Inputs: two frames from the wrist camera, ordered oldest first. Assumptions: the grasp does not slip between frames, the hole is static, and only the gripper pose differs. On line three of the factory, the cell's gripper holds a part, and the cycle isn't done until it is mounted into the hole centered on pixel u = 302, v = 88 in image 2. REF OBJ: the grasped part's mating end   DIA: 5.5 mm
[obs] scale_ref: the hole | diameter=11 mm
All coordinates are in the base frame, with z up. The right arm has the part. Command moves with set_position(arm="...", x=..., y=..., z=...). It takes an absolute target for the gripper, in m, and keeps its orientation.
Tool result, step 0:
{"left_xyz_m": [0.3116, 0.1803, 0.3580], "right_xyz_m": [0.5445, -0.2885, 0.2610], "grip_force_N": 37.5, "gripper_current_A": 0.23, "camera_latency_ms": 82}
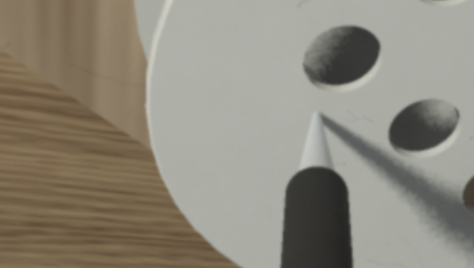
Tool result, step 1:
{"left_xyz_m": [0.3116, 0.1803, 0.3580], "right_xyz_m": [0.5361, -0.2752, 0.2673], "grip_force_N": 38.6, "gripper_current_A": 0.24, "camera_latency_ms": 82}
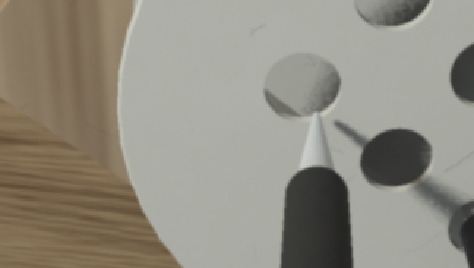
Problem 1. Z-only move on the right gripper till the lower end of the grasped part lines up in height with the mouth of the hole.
set_position(arm="right", x=0.5361, y=-0.2752, z=0.2644)

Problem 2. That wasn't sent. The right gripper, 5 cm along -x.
set_position(arm="right", x=0.4861, y=-0.2752, z=0.2673)
